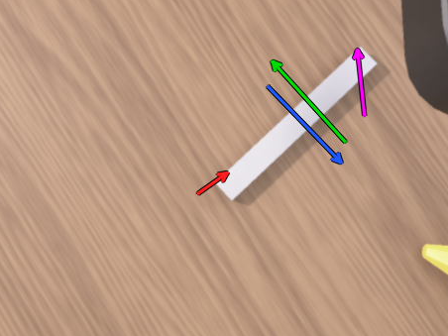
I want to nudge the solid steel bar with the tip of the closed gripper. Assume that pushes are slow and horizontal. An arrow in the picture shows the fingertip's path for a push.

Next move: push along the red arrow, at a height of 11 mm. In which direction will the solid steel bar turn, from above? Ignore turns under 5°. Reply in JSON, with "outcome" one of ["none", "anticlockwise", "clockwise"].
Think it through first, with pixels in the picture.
The push goes from (198, 193) to (227, 173).
In the picture, it goes mostly right.
The center of mass is at (296, 123).
The push's line passes through the center of mass.
Pushing right, through the center of mass, slides it with almost no turn.
Answer: {"outcome": "none"}
